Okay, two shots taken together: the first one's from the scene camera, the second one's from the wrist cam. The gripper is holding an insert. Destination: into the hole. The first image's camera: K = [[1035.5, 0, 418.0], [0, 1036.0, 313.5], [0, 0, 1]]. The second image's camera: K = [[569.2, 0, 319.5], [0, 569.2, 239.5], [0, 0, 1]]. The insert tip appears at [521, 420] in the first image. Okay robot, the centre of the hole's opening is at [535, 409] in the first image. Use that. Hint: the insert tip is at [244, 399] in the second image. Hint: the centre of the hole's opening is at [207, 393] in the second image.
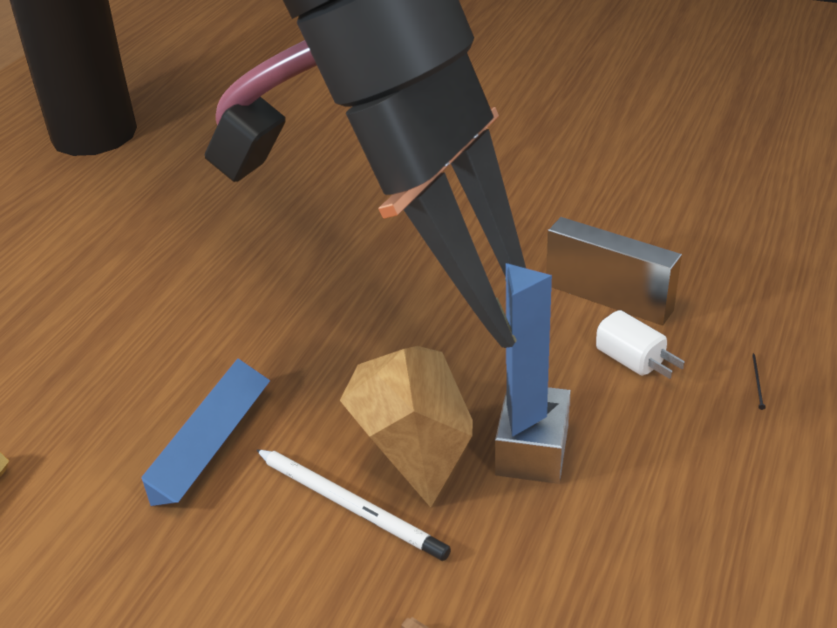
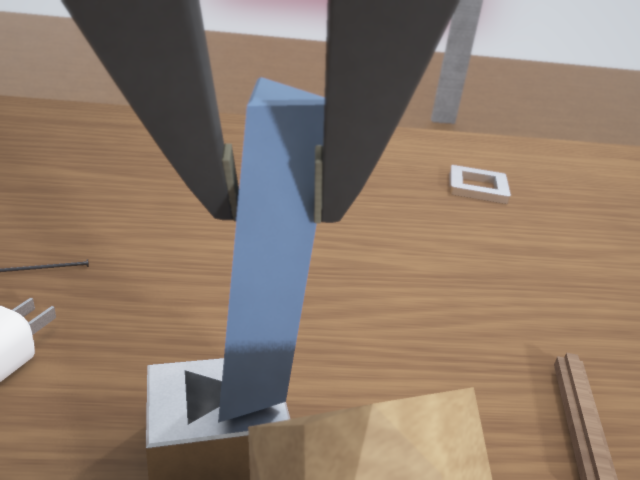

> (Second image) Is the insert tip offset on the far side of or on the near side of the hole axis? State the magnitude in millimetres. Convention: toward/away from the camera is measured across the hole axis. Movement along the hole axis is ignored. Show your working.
The second image: tip at [244, 399], hole at [207, 393]
The first image: tip at [521, 420], hole at [535, 409]
Let g be the gap along the axis, d the offset away from the second image's camera, and s the offset to the right in the second image
s ≈ 13.1 mm
In the second image it looks -2.6 mm out along the axis: 0.7 g + 0.72 d - 0.03 s = -2.6
In the first image it looks -7.8 mm across the axis (right is positive): 0.98 d - 0.22 s = -7.8
Solving: g = 2.0 mm, d = -5.0 mm
=> 5.0 mm to the near side
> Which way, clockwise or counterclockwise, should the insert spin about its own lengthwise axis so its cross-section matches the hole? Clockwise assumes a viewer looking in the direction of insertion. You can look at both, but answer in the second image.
counterclockwise
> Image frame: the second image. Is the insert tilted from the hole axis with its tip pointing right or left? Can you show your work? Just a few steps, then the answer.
Tip at [244, 399]
50 mm back along its center line: [258, 284]
If it were straight, that would be at [249, 285]
The difference has a component of 8.7 px right
At about 3.21 px/mm, that's 8.7 / 3.21 = 2.7 mm
Its top leans asin(2.7 / 50) = 3° that way, so its tip points left
=> left
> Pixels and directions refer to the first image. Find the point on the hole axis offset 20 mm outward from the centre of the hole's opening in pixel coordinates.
[536, 385]
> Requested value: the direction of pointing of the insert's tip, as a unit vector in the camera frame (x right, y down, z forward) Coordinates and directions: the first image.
[0.06, 0.74, 0.67]
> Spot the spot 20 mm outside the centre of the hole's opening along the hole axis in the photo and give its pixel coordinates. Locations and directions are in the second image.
[207, 352]
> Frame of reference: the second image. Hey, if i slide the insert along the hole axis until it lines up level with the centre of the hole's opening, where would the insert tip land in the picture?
[244, 403]
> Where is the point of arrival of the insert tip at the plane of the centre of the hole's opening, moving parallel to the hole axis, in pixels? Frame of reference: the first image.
[521, 423]
